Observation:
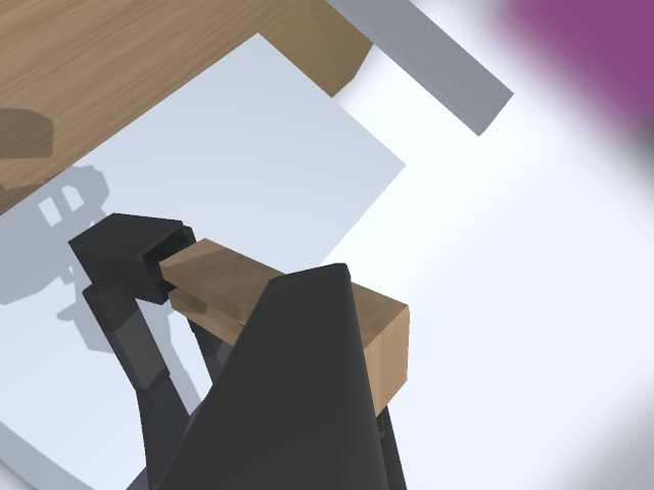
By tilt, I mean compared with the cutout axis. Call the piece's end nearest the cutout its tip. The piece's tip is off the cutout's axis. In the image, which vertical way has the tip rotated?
Up
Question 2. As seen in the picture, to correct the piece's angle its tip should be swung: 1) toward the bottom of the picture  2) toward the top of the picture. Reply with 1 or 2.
1
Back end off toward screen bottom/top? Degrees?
Toward screen bottom, 11°
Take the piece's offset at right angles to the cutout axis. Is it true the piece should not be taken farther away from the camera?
No
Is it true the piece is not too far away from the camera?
Yes
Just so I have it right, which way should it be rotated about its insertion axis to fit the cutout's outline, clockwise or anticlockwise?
Anticlockwise
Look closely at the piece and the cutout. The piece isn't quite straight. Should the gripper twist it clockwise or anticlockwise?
anticlockwise
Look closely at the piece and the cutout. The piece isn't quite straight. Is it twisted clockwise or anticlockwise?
clockwise
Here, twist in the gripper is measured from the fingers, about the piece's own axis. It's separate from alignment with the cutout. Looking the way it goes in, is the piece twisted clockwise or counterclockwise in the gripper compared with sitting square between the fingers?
It's twisted clockwise in the gripper.
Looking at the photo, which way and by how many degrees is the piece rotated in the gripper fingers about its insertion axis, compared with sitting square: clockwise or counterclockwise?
clockwise, 7°
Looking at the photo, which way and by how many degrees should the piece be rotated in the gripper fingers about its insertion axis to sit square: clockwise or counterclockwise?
counterclockwise, 7°
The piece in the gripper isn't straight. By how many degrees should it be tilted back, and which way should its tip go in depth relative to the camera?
2°, tip toward the camera
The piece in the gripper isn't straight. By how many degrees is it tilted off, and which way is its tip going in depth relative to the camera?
2°, tip away from the camera
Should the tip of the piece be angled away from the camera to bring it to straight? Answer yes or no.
no
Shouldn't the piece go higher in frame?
Yes
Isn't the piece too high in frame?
No
